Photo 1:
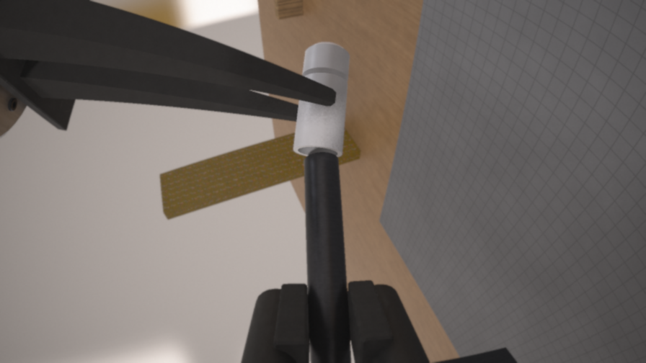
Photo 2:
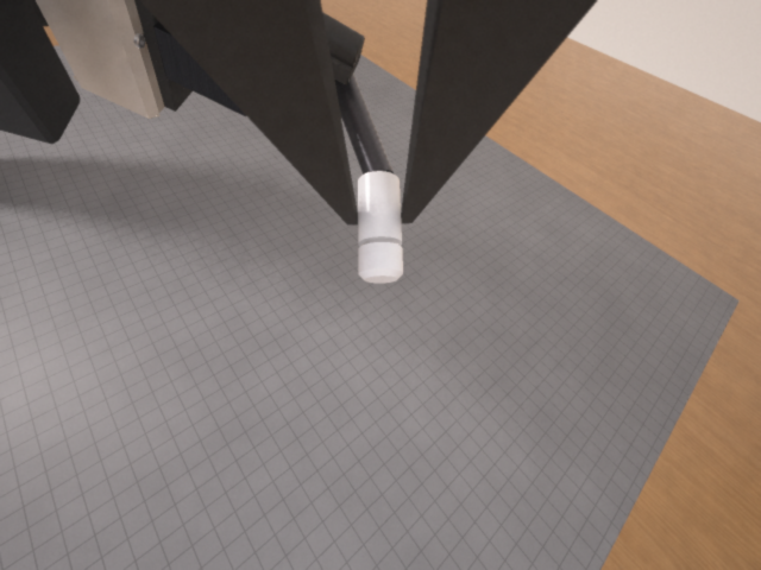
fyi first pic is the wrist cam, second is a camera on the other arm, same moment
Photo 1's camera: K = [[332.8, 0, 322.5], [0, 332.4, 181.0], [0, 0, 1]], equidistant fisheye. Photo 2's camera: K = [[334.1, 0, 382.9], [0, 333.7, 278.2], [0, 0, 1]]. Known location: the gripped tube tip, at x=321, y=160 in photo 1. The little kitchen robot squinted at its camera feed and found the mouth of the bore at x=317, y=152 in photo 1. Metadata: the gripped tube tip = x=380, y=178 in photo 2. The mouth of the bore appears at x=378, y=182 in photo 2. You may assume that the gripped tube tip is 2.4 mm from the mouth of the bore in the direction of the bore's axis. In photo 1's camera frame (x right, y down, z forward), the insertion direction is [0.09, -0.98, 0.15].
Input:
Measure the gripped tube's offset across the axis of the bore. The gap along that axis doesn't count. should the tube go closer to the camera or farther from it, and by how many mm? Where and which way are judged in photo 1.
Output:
closer to the camera, 1.2 mm

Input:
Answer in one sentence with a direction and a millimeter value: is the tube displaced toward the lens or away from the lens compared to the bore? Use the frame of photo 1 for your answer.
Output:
It is displaced 1.2 mm away from the lens.

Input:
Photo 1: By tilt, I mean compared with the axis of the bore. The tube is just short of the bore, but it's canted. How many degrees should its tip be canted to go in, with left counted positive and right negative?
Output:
-7°

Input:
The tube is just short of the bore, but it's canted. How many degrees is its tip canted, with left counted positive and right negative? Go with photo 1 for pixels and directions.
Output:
+7°

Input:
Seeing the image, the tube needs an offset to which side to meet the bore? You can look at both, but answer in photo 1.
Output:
The left

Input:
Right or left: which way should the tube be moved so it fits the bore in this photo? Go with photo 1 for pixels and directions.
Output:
left

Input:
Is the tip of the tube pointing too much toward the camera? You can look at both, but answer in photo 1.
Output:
No

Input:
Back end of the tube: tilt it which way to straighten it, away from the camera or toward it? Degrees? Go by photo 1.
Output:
Away from the camera, 17°
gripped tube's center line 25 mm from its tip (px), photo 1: x=324, y=236
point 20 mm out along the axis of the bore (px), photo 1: x=311, y=214
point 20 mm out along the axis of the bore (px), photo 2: x=377, y=135
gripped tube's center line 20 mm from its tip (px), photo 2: x=363, y=136
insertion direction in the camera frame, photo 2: [0.03, 0.97, -0.22]
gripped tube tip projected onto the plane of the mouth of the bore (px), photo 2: x=380, y=184
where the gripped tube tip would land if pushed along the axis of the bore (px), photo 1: x=322, y=153

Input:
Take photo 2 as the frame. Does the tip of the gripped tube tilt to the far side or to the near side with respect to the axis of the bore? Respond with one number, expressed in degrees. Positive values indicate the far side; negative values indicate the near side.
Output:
-1
